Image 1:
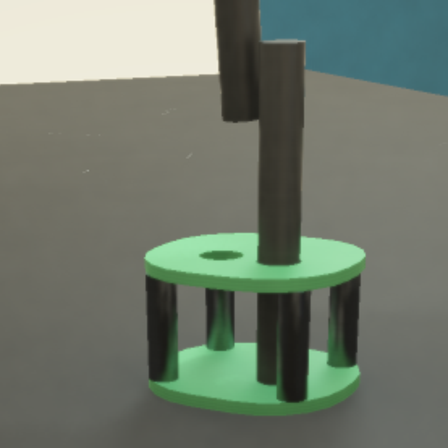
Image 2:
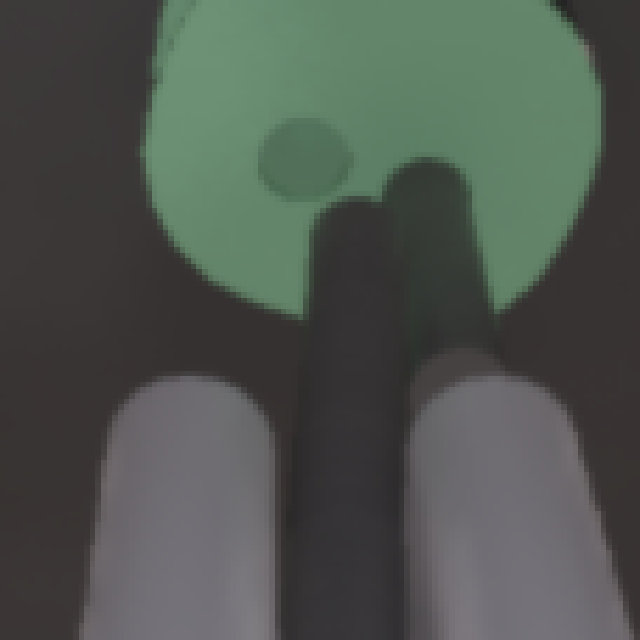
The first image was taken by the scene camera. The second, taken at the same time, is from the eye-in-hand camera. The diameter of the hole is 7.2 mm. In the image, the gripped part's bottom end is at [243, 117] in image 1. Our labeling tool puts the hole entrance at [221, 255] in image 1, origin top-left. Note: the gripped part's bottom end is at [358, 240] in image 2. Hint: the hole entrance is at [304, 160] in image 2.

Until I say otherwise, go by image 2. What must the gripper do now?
Swing the gripped part's back end 4° to the right and 4° toward the viewer, pivoting on its tip. Shift the gripped part 3.5 mm to the left and 2.3 mm away from the viewer. Then guide it straight in.
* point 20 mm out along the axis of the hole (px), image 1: [220, 122]
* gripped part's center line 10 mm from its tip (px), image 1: [239, 47]
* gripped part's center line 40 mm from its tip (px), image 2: [343, 614]
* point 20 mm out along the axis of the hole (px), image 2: [310, 272]
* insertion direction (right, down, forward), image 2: [0.00, -0.54, 0.84]
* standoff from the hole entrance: 20.4 mm
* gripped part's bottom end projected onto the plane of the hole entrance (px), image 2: [346, 128]
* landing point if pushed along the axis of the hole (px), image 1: [243, 252]
